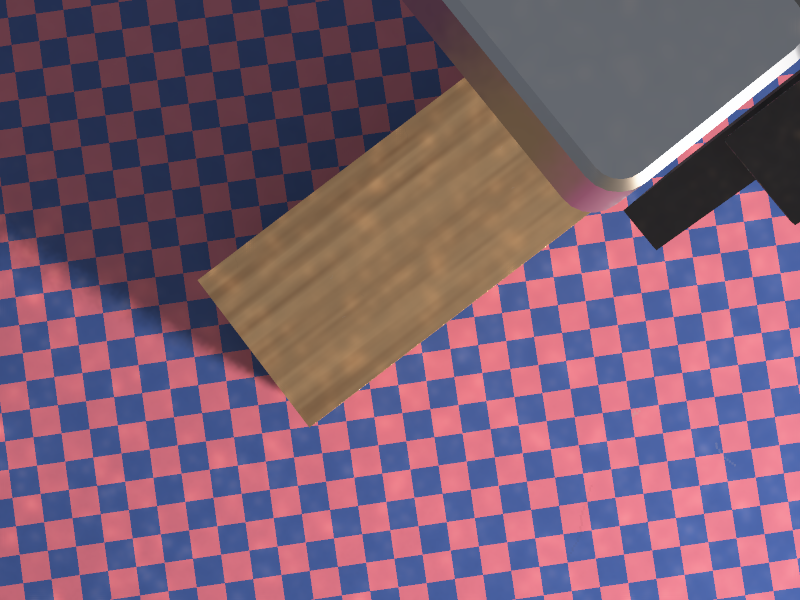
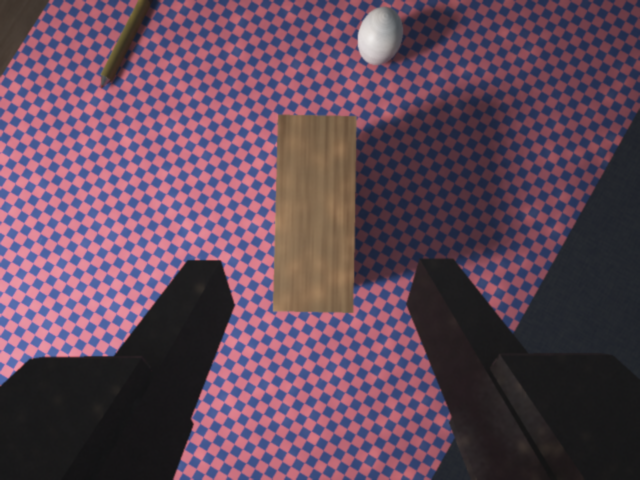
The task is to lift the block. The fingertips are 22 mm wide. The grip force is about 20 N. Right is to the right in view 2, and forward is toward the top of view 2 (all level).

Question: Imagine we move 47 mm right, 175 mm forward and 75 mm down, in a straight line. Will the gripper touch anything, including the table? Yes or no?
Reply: No

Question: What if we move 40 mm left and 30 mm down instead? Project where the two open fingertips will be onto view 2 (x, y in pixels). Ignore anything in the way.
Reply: [173, 272] and [306, 271]

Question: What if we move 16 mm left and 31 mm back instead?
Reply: [182, 369] and [367, 368]

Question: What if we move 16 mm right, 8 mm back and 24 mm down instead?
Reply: [284, 292] and [426, 291]

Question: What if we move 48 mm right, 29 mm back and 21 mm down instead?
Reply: [354, 340] and [500, 339]
